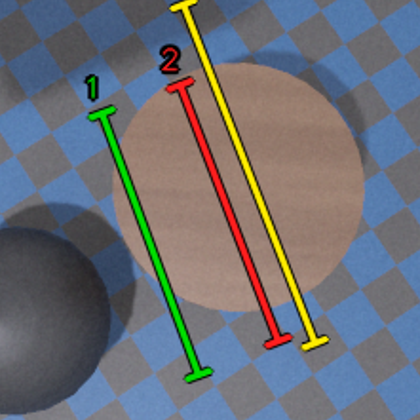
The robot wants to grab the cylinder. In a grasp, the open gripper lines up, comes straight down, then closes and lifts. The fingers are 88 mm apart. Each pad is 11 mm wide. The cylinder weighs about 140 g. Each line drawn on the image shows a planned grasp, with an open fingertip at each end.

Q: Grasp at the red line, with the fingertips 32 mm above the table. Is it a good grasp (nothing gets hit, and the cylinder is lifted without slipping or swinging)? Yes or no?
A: Yes
